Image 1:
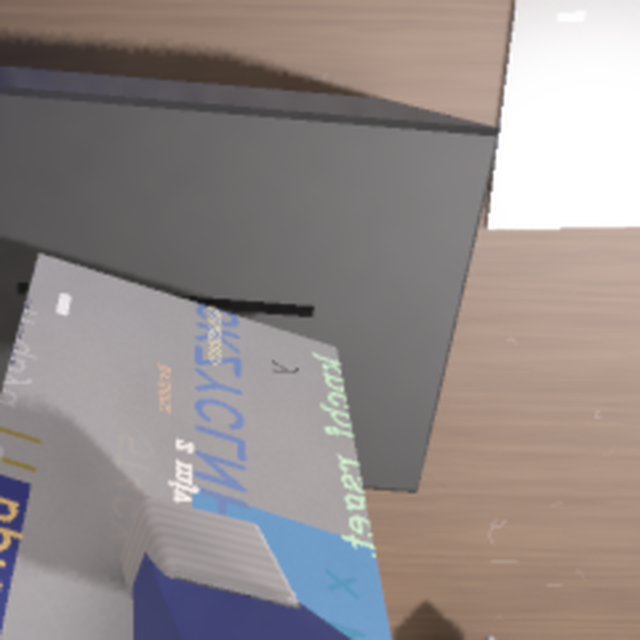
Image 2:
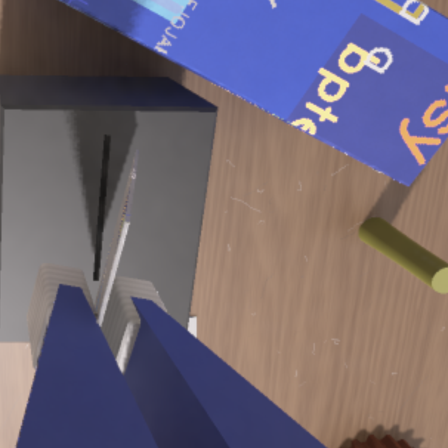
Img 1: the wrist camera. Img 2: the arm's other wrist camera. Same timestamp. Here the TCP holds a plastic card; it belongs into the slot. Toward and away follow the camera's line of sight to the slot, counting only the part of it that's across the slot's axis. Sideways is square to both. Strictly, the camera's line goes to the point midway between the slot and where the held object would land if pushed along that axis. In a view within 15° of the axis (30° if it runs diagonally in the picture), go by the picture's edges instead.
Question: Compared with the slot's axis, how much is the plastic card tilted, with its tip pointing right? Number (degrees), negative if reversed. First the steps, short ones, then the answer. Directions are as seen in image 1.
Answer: Tip at (186, 301)
30 mm back along its center line: (183, 413)
If it were straight, that would be at (229, 364)
The difference has a component of 39.8 px left
At about 6.79 px/mm, that's 39.8 / 6.79 = 5.9 mm
Its back end leans asin(5.9 / 30) = 11° that way, so its tip points right
Final answer: 11
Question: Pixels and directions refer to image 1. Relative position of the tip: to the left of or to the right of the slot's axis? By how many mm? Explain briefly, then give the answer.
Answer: Tip at (186, 301), slot at (166, 300)
Gap along the axis ≈ 9.8 mm
Pushed straight in, it lands at (174, 285)
Its miss has a component of 8.0 px right
Scale that way ≈ 5.41 px/mm
Offset = 8.0 / 5.41 = 1.5 mm
Final answer: right, 1.5 mm
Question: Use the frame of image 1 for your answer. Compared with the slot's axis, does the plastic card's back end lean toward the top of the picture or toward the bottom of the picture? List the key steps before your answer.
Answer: Tip at (186, 301)
30 mm back along its center line: (183, 413)
If it were straight, that would be at (229, 364)
The difference has a component of 54.0 px toward the bottom of the picture
At about 6.32 px/mm, that's 54.0 / 6.32 = 8.5 mm
Its back end leans asin(8.5 / 30) = 16° that way, so its tip points toward the top of the picture
Final answer: down
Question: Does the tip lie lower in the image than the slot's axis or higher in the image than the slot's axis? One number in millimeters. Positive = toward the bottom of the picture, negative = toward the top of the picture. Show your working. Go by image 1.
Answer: Tip at (186, 301), slot at (166, 300)
Gap along the axis ≈ 9.8 mm
Pushed straight in, it lands at (174, 285)
Its miss has a component of 14.9 px toward the top of the picture
Scale that way ≈ 5.17 px/mm
Offset = 14.9 / 5.17 = 2.9 mm
Final answer: -2.9
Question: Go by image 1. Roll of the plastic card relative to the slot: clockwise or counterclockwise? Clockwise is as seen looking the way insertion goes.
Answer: clockwise
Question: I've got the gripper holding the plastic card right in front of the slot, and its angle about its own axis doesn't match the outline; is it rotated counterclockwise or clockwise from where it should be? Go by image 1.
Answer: It's rotated 11° clockwise from where it should be.
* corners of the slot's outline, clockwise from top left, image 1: (18, 282), (314, 306), (312, 317), (17, 294)
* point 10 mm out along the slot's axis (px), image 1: (176, 317)
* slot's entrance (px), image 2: (101, 210)
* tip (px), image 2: (116, 227)
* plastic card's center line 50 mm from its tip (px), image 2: (104, 285)
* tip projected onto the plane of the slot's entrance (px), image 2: (109, 214)
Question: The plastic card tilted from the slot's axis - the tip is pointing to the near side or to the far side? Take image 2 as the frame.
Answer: far side
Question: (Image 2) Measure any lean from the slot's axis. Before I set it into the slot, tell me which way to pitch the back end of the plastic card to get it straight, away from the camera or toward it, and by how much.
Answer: Away from the camera by 17°
